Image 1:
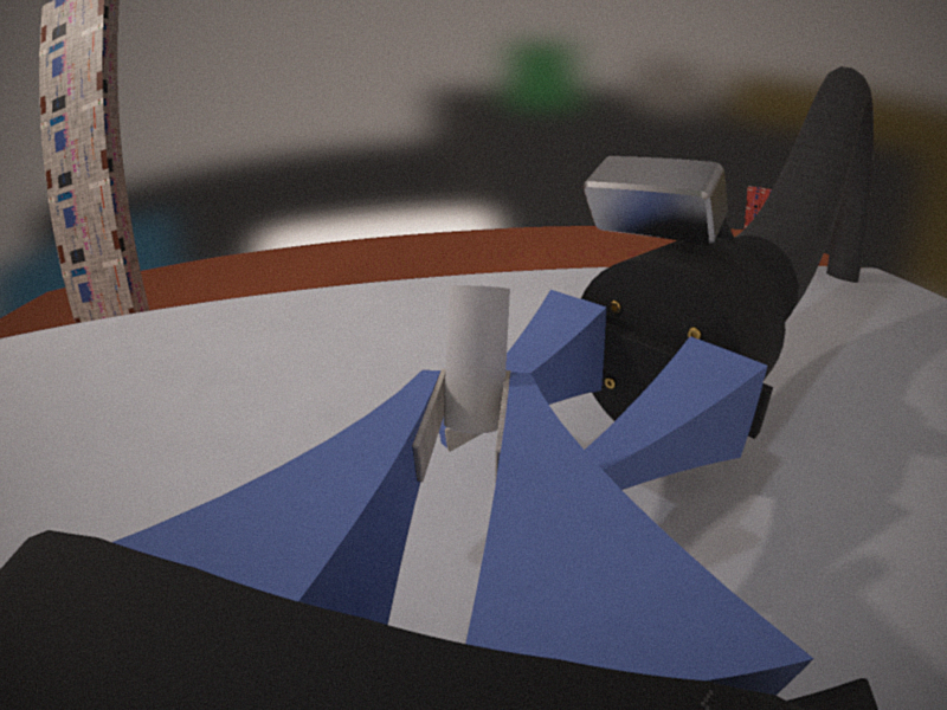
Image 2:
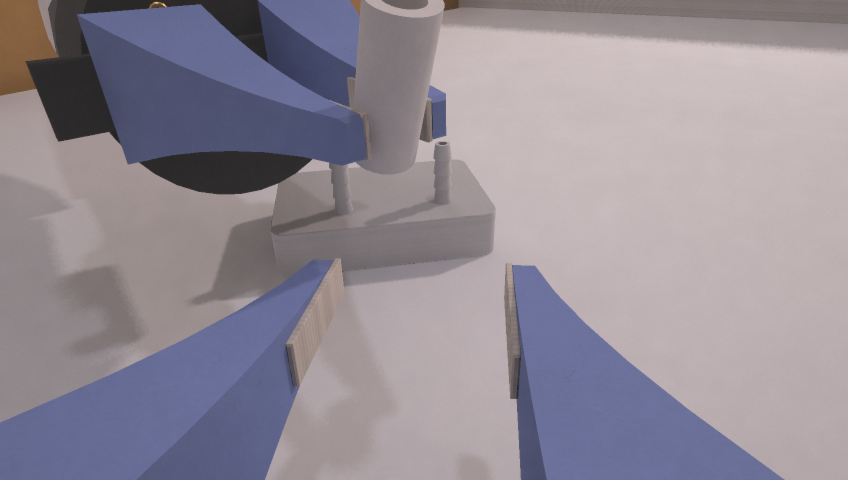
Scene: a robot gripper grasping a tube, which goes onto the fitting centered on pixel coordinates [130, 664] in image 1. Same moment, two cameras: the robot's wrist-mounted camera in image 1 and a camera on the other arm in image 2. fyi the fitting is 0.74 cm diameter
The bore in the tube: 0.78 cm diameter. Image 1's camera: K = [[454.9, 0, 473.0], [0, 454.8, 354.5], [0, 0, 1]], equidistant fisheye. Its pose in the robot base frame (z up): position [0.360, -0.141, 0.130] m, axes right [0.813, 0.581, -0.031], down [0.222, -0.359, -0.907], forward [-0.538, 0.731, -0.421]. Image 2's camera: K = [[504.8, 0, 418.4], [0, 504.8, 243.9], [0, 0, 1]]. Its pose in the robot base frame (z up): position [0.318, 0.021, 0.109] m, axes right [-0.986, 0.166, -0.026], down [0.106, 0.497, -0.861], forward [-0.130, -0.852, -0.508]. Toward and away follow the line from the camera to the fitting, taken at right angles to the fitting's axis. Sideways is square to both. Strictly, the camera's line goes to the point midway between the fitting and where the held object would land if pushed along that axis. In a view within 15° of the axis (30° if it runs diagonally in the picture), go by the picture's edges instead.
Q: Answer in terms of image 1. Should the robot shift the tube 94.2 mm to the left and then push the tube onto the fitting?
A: Not yet. Swing the tube's upper end 15° to the left and 13° toward the viewer, pivoting on its leading end. Then make that move, and slide it straight on.
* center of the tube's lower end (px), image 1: (472, 425)
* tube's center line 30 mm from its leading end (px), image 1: (479, 288)
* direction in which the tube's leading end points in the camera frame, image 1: [-0.05, 0.99, 0.10]
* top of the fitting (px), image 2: (442, 143)
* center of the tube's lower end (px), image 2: (383, 154)
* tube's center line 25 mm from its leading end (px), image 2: (399, 30)
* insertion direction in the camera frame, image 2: [0.03, 0.86, 0.51]
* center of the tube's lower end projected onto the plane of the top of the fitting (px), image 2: (391, 281)
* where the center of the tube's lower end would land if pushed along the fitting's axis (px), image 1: (476, 522)
